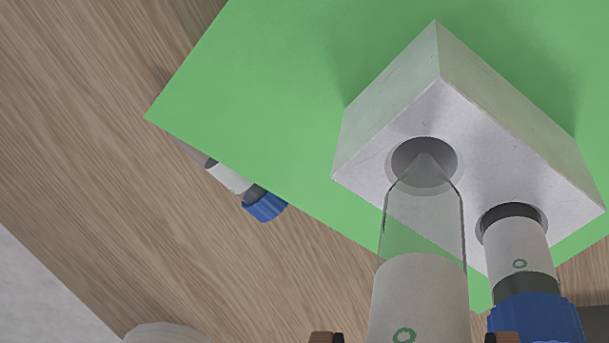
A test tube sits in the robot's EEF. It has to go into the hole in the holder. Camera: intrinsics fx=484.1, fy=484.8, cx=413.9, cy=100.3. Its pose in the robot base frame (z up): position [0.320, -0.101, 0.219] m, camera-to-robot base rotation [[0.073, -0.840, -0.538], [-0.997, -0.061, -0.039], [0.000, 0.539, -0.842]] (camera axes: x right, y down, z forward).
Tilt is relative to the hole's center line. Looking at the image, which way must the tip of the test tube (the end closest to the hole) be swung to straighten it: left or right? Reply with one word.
left

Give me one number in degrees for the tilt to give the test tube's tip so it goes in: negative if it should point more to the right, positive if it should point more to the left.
+2°

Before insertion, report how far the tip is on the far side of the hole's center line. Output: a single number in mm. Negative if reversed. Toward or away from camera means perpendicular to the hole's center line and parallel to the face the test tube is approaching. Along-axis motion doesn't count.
-8

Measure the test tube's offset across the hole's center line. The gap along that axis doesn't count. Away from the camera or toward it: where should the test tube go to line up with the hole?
Away from it

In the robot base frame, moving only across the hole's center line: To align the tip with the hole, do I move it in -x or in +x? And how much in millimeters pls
-x, 8 mm

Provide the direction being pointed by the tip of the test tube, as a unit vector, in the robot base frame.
[0.00, -0.04, -1.00]

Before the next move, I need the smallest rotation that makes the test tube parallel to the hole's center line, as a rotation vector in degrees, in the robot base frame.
[2, 0, 0]
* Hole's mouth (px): (424, 167)
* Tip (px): (424, 159)
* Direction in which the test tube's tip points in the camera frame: [0.04, -0.54, 0.84]

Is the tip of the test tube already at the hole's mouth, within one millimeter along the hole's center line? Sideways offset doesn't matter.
No
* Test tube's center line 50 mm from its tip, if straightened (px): (428, 308)
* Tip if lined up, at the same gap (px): (424, 180)
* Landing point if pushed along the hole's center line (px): (424, 146)
